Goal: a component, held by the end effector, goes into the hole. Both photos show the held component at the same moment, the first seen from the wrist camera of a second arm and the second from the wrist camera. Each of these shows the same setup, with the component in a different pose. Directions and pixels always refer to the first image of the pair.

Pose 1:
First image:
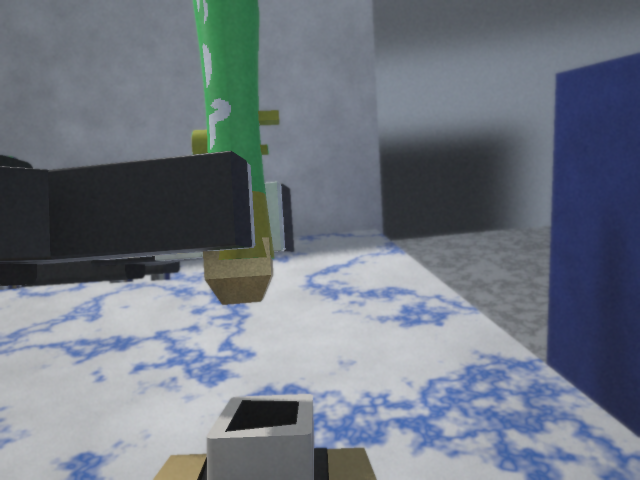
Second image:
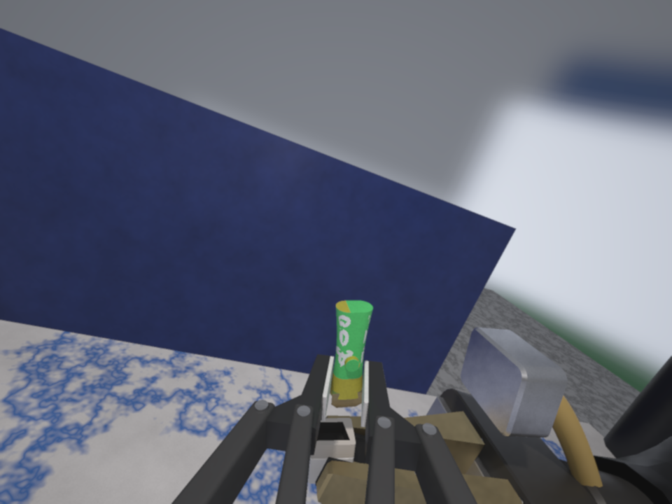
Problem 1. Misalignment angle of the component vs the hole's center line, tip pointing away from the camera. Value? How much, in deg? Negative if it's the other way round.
-1
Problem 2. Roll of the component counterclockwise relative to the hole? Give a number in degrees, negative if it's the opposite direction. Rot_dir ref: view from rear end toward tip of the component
4
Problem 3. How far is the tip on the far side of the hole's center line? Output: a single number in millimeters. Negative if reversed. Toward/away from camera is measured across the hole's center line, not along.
-3.8
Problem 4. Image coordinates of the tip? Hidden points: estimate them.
(244, 302)
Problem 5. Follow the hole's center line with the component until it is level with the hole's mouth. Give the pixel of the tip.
(247, 422)
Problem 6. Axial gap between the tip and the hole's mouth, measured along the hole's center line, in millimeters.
19.0 mm

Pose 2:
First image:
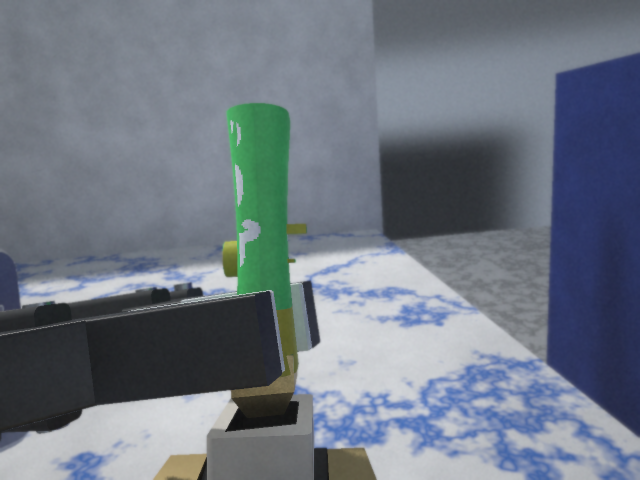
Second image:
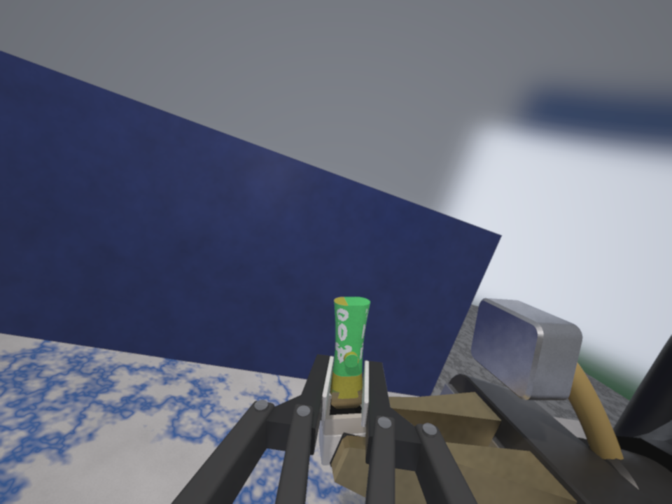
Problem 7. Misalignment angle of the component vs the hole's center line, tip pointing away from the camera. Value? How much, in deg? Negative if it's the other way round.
0
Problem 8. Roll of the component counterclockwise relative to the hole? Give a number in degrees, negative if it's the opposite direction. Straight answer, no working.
0
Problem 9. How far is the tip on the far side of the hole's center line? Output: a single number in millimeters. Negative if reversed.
-0.1
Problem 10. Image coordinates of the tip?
(268, 408)
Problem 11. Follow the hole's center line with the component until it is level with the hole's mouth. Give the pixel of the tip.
(268, 413)
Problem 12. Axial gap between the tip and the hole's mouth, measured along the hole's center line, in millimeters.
0.7 mm

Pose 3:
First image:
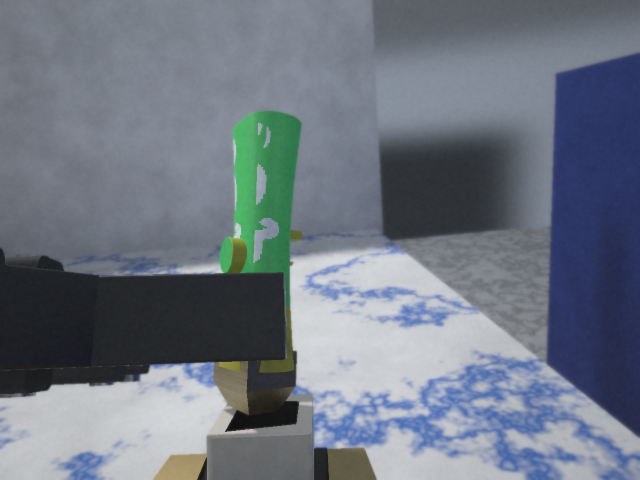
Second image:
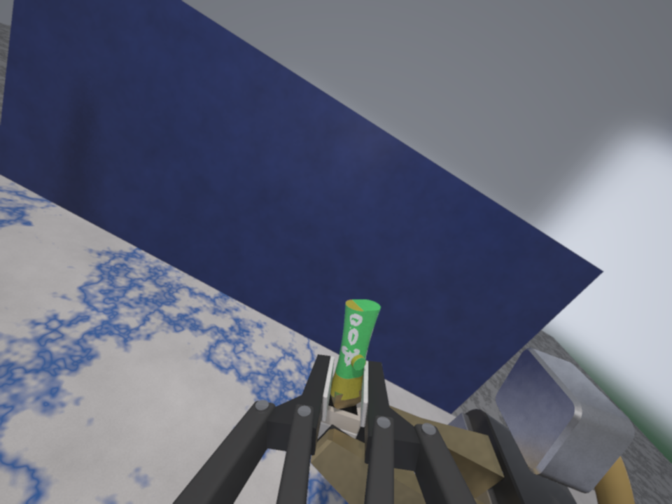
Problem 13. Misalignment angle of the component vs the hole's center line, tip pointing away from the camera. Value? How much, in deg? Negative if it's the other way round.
-6
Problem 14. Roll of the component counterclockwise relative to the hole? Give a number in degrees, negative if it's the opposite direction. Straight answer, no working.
32
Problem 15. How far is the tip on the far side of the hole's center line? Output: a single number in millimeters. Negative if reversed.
-0.1
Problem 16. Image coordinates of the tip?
(254, 408)
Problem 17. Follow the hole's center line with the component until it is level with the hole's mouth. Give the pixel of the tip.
(254, 414)
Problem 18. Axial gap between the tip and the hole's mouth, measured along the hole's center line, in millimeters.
0.9 mm

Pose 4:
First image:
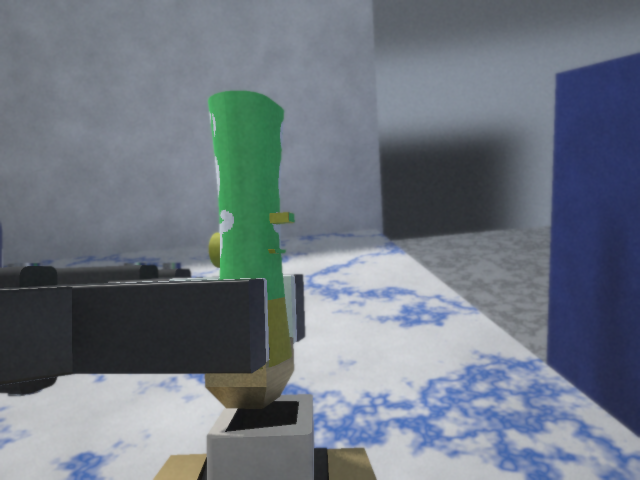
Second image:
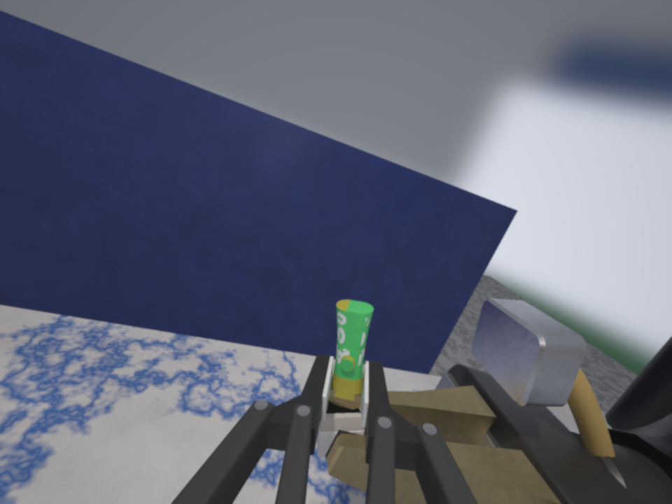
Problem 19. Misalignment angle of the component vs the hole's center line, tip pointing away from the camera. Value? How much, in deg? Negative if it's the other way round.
0
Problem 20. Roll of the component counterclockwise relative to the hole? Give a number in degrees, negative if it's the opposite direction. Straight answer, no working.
-20
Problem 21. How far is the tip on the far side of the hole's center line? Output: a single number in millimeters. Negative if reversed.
-1.0
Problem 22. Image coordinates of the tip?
(255, 401)
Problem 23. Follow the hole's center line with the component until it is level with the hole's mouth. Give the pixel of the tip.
(256, 415)
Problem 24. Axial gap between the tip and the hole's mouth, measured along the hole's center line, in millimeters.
2.3 mm

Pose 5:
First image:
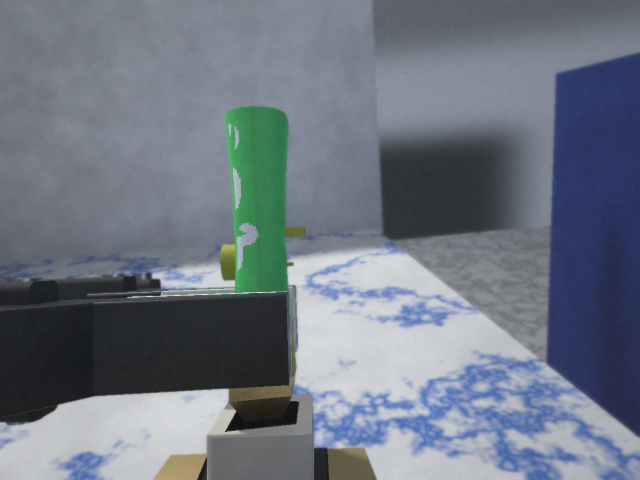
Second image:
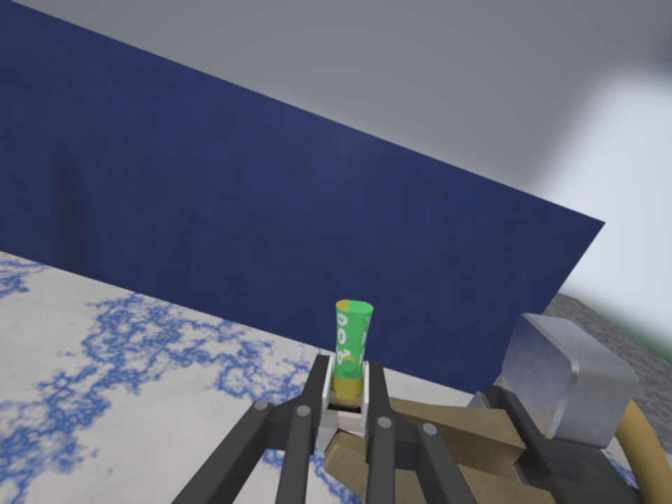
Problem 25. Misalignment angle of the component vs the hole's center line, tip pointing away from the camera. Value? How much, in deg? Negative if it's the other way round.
0
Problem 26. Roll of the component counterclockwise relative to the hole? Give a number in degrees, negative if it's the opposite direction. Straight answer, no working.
0
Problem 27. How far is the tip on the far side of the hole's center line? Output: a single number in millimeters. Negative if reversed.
0.0
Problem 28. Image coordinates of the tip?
(266, 412)
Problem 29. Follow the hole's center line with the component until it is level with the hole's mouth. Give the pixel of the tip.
(266, 413)
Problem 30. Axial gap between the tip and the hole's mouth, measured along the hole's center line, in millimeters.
0.2 mm

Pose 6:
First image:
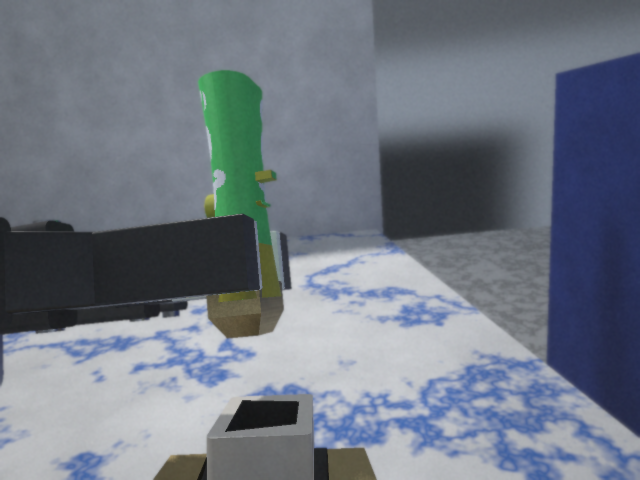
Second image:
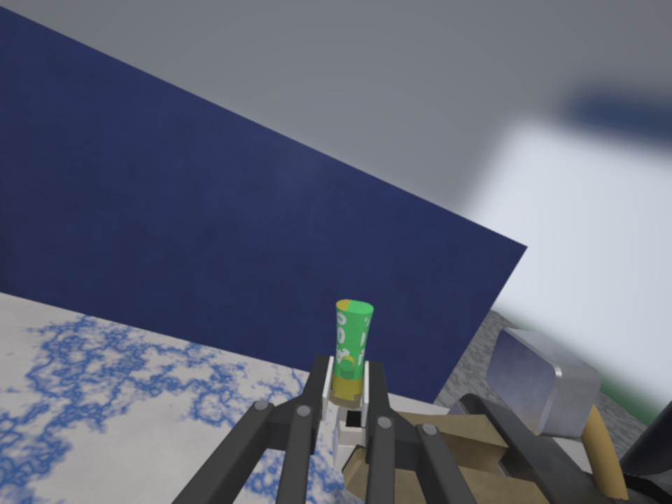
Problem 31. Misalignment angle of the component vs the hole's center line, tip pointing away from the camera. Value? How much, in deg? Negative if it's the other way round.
-4
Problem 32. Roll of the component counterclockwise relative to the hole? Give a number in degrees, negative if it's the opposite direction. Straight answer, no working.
-18
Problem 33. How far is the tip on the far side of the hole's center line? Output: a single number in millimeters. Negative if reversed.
10.0
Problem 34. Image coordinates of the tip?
(252, 334)
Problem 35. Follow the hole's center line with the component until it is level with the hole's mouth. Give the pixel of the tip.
(253, 397)
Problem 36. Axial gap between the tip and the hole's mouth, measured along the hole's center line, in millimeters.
11.7 mm
